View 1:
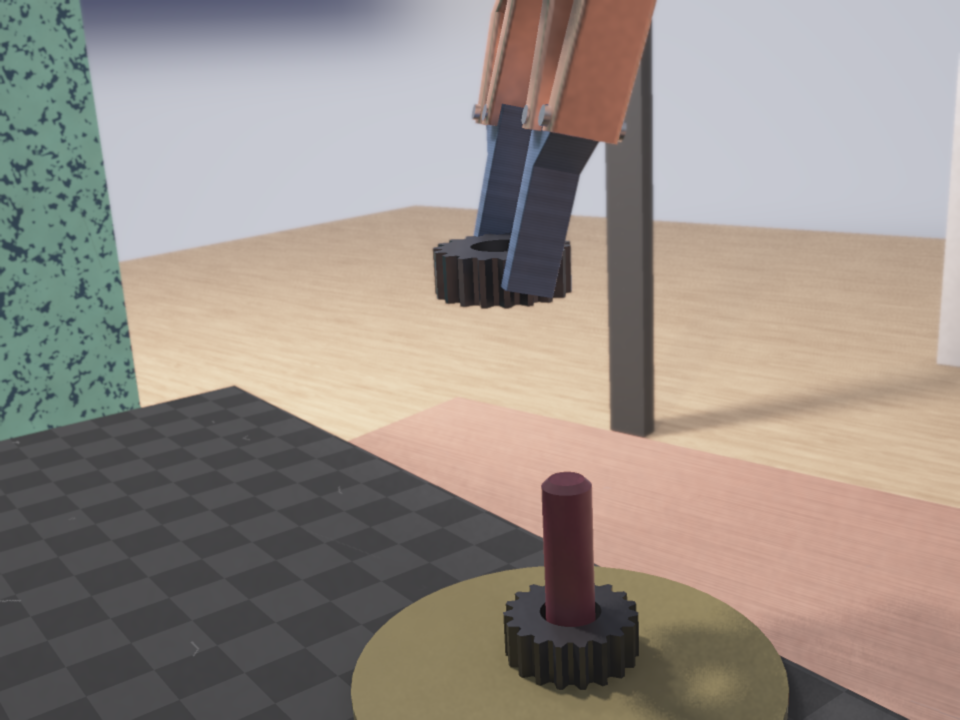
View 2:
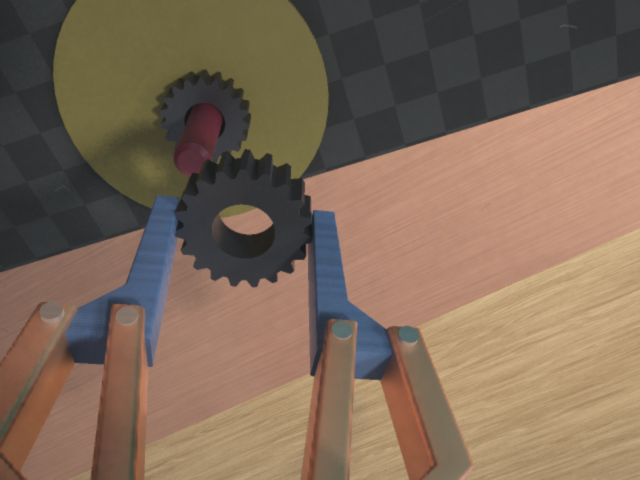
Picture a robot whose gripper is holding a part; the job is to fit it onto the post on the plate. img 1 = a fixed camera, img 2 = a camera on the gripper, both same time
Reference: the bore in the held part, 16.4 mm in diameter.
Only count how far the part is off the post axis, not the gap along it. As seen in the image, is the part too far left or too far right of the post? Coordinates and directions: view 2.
Too far right

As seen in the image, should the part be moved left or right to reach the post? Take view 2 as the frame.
Left

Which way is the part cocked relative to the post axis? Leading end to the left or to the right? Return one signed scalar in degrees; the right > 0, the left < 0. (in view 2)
1

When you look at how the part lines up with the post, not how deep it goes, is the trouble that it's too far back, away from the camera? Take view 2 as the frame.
No

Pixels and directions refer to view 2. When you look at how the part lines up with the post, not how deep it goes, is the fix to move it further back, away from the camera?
Yes

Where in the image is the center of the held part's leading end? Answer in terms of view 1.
[503, 291]

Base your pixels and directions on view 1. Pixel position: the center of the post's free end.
[566, 478]

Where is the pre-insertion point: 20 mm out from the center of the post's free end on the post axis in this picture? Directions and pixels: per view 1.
[564, 404]

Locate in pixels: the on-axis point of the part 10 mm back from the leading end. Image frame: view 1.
[502, 254]

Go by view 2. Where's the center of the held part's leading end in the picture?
[247, 209]

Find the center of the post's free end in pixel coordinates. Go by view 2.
[191, 162]

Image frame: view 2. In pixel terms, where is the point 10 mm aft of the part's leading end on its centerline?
[244, 227]

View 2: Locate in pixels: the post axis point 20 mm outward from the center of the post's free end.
[182, 188]

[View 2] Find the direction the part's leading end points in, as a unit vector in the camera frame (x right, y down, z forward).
[-0.01, -0.54, 0.84]

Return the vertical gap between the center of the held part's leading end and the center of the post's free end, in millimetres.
45.3 mm

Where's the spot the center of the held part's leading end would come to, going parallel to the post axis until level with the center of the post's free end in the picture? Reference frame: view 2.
[255, 144]

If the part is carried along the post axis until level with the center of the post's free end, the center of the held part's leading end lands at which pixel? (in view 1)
[511, 453]

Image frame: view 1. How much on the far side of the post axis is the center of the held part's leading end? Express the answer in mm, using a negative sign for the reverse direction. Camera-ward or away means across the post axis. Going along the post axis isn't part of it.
18.7
